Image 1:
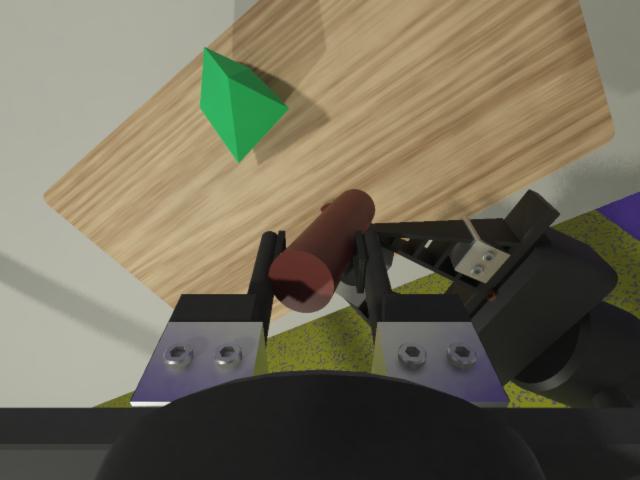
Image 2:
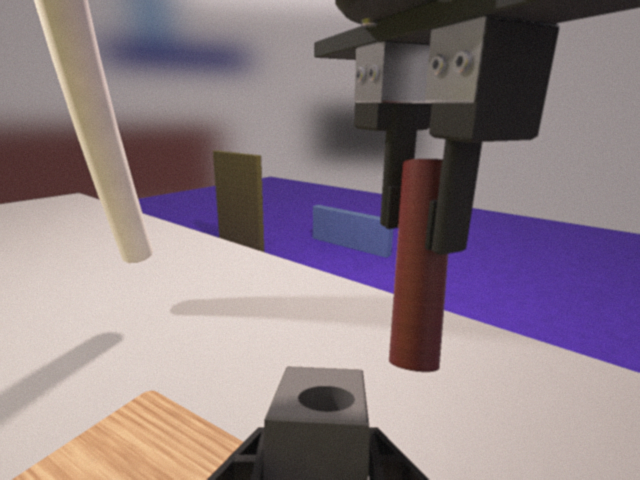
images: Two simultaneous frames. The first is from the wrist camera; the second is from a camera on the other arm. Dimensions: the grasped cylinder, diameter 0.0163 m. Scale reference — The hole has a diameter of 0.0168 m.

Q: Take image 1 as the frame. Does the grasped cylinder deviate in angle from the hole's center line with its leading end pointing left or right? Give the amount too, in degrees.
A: Right, 2 deg
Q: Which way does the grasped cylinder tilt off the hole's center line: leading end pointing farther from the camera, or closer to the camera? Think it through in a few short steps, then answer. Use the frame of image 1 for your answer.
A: If it were straight, the grasped cylinder would be seen about 22° from end-on
It's seen about 19° from end-on
Its tail end leans 22 - 19 = 3° closer to the camera, so its leading end points farther from the camera
So: Farther
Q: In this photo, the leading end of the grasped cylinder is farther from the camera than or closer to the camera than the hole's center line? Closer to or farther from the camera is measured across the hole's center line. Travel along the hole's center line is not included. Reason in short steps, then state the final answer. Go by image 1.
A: Image 1: leading end at (354, 209), hole at (352, 269)
Image 2: leading end at (413, 363), hole at (326, 397)
Let g be the gap along the axis, d the offset away from image 1's camera, and s the offset to the right in image 1
s ≈ -9.4 mm
In image 1 it looks -22.5 mm out along the axis: 0.51 g + 0.86 d + 0.05 s = -22.5
In image 2 it looks 11.2 mm out along the axis: 0.91 g - 0.05 d - 0.42 s = 11.2
Solving: g = 6.4 mm, d = -29.4 mm
So: Closer
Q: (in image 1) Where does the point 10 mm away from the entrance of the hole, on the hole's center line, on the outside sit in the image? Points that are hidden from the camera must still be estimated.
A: (347, 281)
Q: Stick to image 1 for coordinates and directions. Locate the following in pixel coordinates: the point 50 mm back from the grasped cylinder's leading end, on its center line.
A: (318, 257)
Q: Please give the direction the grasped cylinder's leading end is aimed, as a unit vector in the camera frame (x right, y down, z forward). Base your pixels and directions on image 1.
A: [0.28, -0.34, 0.90]
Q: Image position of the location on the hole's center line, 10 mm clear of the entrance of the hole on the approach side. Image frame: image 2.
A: (326, 364)
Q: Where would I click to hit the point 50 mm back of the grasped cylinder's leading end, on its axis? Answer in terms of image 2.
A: (425, 210)
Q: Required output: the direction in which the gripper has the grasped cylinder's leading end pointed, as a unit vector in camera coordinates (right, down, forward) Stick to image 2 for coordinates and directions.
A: [-0.07, 1.00, 0.01]
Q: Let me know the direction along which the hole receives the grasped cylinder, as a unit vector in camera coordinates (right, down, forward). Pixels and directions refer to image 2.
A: [-0.02, 1.00, 0.05]
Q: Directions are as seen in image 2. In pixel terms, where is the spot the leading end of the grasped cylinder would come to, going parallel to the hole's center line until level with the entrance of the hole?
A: (413, 382)
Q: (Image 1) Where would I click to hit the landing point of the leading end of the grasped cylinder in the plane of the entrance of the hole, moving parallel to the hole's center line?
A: (357, 204)
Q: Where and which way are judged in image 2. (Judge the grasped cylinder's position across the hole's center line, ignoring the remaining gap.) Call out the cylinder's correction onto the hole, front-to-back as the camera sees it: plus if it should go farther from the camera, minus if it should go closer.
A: -16.1 mm
